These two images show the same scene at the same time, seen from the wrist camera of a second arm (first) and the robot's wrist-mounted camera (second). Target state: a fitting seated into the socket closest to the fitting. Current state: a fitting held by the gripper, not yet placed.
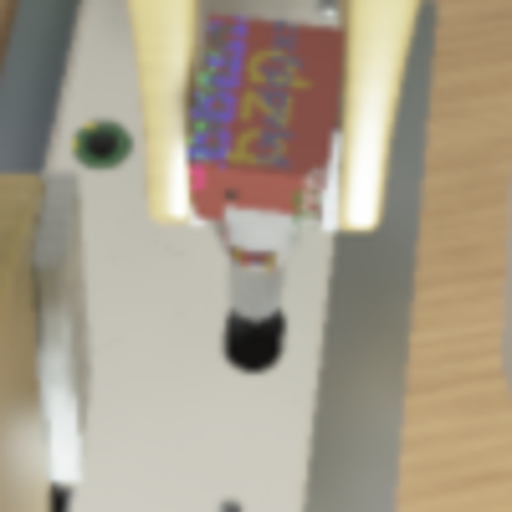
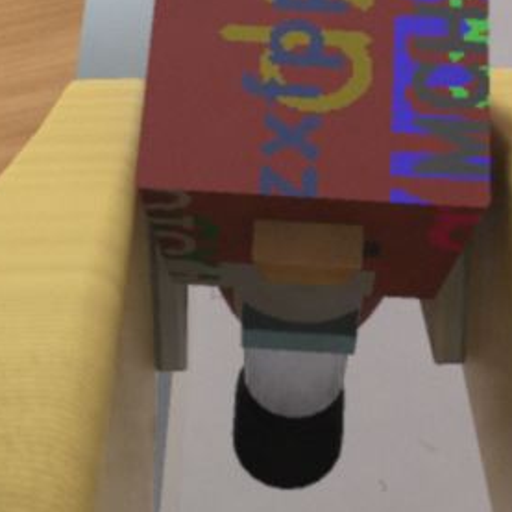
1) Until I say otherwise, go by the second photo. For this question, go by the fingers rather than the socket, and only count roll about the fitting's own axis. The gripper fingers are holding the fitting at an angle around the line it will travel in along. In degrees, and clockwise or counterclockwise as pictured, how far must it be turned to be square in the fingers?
5.5 degrees, counterclockwise
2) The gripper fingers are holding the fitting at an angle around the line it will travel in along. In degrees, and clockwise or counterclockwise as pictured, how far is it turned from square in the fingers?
5.5 degrees, clockwise
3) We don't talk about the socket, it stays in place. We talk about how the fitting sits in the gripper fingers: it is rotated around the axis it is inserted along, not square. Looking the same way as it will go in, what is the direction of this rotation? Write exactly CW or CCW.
CW
